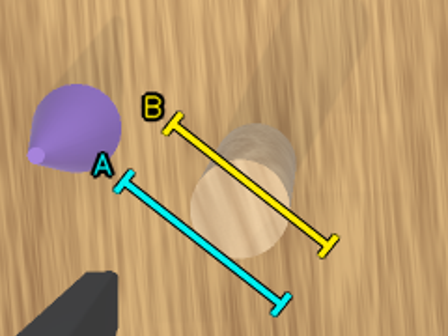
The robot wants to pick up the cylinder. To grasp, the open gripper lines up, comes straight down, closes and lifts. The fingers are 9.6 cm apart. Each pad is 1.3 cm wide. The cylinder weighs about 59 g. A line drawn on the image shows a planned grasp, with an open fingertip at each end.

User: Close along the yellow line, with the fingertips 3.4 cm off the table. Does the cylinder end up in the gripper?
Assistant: Yes
